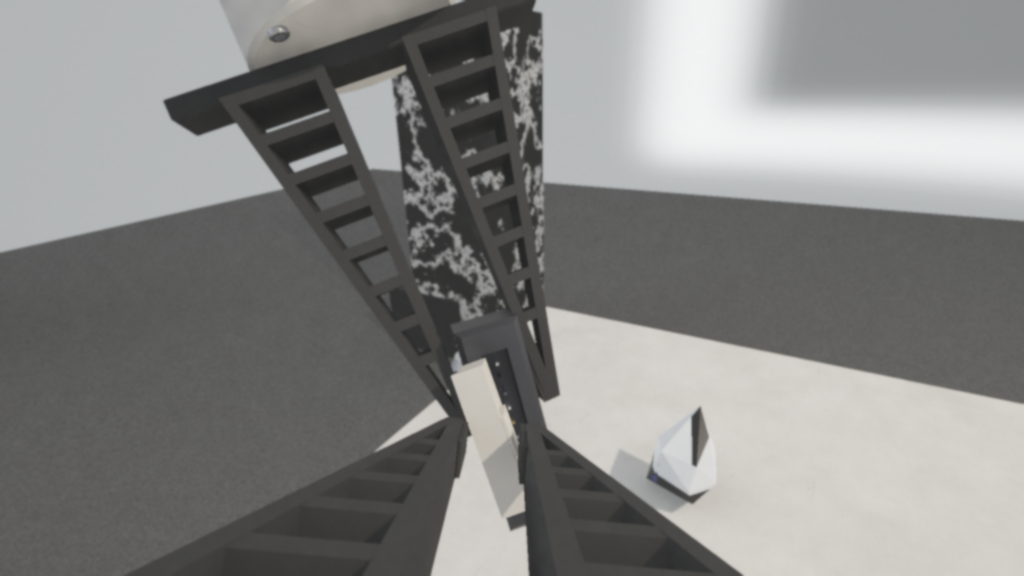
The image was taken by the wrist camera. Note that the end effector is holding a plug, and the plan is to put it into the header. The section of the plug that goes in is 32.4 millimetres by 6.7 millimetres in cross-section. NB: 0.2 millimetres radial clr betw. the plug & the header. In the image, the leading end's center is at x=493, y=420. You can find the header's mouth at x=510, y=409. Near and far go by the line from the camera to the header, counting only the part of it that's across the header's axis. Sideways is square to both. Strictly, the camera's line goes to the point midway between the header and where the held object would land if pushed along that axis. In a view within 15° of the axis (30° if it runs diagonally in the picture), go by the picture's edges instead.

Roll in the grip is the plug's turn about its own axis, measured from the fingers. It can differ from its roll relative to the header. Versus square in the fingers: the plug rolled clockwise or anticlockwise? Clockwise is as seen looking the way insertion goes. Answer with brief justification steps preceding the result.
Across its leading end, its midline runs from x=481, y=425 to x=505, y=416
Square in the fingers, that would run from x=481, y=419 to x=506, y=421
So it's rolled about 25° anticlockwise
So: anticlockwise
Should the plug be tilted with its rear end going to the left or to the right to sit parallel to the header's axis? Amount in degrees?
right, 6°
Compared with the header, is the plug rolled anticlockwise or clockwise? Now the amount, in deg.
anticlockwise, 4°
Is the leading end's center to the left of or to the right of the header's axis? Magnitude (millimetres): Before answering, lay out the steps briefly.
Leading end at x=493, y=420, header at x=510, y=409
Gap along the axis ≈ 2.6 mm
Pushed straight in, it lands at x=492, y=417
Its miss has a component of 19.4 px to the left
Scale that way ≈ 3.78 px/mm
Offset = 19.4 / 3.78 = 5.1 mm
So: left, 5.1 mm
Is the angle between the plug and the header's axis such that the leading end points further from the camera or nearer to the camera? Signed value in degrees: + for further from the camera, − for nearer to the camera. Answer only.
+8
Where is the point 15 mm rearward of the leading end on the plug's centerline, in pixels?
x=492, y=437
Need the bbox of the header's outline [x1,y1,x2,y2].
[481, 347, 538, 470]
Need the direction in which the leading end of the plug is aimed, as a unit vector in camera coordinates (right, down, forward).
[-0.01, 0.00, 1.00]
